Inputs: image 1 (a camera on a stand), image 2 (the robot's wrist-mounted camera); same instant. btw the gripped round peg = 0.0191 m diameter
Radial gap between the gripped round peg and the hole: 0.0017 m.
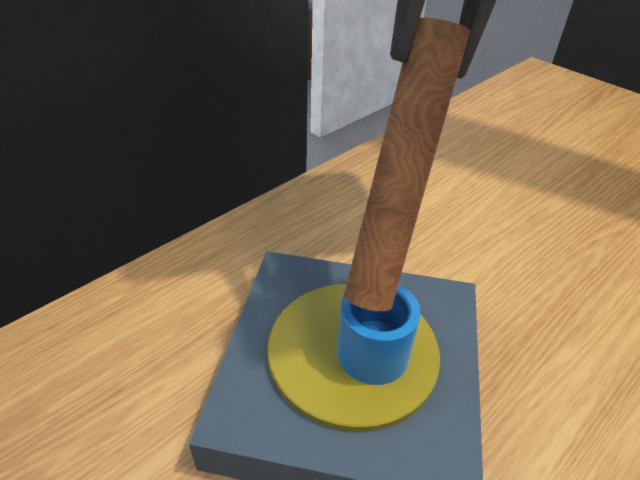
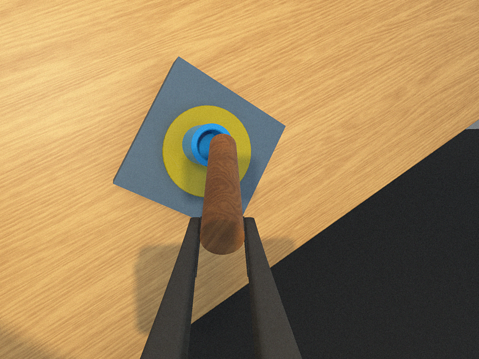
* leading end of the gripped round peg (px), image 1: (367, 300)
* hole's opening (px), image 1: (380, 307)
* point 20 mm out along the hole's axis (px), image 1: (386, 272)
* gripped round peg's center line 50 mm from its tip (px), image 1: (401, 173)
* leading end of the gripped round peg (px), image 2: (223, 146)
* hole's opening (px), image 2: (212, 145)
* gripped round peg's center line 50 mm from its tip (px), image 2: (222, 180)
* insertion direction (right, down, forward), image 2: [-0.38, -0.12, 0.92]
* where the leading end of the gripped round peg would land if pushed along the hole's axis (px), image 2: (220, 146)
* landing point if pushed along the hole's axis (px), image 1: (366, 309)
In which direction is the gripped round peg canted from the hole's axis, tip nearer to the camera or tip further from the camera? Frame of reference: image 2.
further
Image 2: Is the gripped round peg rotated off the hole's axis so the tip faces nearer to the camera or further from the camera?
further
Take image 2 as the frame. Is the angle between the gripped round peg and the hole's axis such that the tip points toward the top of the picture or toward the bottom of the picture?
up
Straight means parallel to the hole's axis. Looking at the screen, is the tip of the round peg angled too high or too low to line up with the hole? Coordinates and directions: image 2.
Too high
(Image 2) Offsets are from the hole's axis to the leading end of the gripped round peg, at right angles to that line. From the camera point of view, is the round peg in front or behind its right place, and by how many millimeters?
Behind, 5.8 mm
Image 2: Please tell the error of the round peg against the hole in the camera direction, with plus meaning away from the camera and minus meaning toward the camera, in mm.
+5.8 mm
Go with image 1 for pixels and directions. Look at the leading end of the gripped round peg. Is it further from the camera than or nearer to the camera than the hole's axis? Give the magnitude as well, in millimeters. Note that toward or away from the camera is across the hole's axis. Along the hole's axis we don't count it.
nearer, 2.3 mm
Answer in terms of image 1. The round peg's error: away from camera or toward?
Toward the camera.
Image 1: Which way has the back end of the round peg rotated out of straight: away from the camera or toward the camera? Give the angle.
Away from the camera, 28°
